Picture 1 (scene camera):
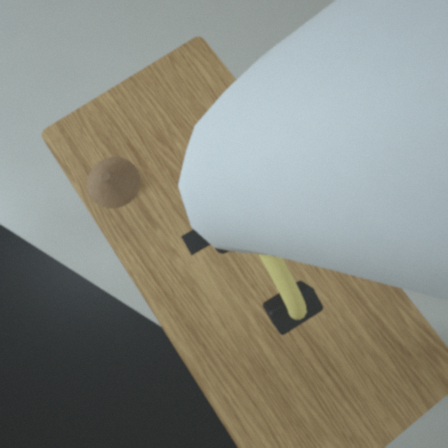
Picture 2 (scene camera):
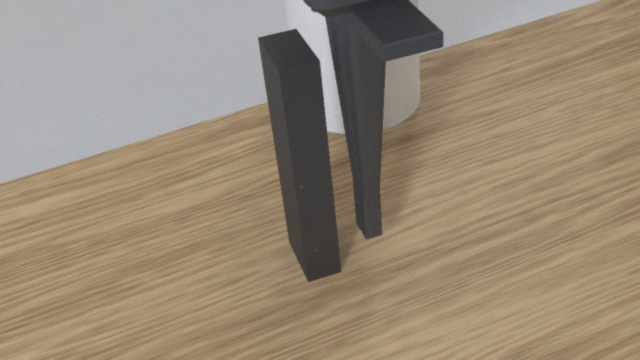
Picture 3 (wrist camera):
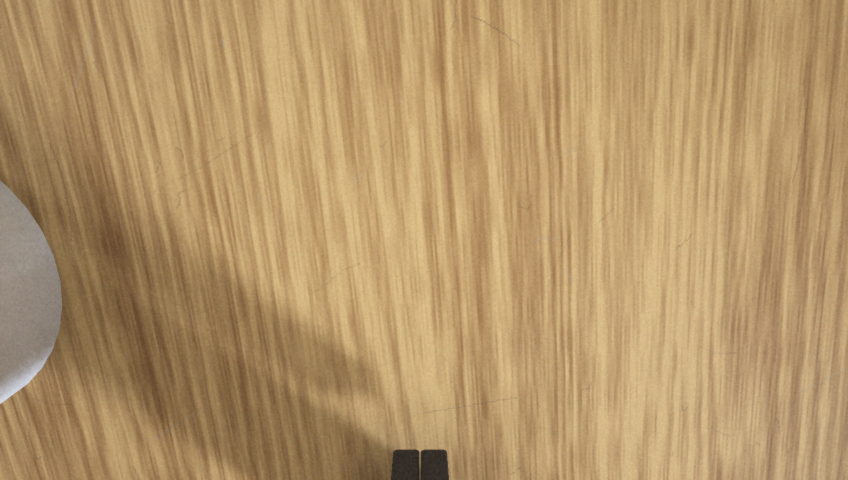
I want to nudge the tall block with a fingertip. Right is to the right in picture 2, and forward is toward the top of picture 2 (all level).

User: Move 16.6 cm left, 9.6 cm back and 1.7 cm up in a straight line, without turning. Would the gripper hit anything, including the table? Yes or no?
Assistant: Yes
